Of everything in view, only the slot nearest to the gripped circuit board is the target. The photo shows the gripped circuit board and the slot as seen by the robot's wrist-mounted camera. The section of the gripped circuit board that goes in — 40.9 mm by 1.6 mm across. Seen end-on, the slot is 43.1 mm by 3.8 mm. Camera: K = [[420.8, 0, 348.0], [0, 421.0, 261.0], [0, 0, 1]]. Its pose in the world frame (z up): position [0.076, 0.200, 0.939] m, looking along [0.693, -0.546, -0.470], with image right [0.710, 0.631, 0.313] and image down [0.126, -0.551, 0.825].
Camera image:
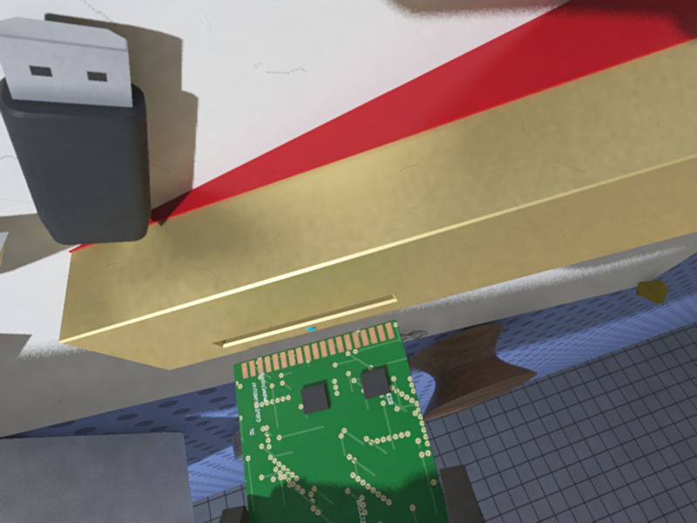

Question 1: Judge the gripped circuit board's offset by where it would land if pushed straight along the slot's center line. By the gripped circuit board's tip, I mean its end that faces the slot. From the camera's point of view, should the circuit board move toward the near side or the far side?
Toward the near side.
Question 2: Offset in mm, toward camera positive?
-5 mm
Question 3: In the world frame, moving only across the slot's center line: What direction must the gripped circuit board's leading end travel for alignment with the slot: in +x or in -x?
-x
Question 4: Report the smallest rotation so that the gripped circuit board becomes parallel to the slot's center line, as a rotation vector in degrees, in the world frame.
[-1, -4, -1]
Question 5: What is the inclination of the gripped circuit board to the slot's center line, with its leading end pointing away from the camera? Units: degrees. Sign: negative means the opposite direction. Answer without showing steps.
-3
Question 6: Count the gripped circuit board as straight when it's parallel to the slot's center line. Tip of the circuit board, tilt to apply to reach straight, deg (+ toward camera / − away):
-3°
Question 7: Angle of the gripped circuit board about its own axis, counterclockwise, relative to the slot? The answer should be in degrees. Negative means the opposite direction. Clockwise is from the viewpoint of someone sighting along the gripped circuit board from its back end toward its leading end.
-2
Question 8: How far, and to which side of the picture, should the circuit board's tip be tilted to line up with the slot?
3° to the right
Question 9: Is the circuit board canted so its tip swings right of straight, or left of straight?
Left
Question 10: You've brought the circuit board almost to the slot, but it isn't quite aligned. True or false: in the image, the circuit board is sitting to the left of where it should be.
False
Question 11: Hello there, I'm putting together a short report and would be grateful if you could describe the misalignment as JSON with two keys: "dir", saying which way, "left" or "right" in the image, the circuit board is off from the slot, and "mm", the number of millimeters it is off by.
{"dir": "right", "mm": 2}
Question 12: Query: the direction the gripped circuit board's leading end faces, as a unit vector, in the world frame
[0.01, 0.14, -0.99]
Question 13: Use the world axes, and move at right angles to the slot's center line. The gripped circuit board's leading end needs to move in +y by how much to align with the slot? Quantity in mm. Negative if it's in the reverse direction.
3
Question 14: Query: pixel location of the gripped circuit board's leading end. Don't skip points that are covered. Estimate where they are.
(313, 343)
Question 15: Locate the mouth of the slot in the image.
(302, 322)
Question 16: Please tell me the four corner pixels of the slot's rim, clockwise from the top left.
(215, 343), (391, 295), (395, 300), (223, 346)
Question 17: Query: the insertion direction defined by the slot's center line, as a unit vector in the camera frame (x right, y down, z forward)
[-0.17, -0.88, 0.45]
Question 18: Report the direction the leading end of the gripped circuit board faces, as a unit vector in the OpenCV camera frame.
[-0.21, -0.89, 0.39]
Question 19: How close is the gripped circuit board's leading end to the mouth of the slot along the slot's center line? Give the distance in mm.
4 mm
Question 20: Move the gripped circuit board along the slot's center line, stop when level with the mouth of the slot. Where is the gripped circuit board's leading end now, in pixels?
(311, 328)
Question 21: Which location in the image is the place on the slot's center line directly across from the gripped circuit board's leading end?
(304, 337)
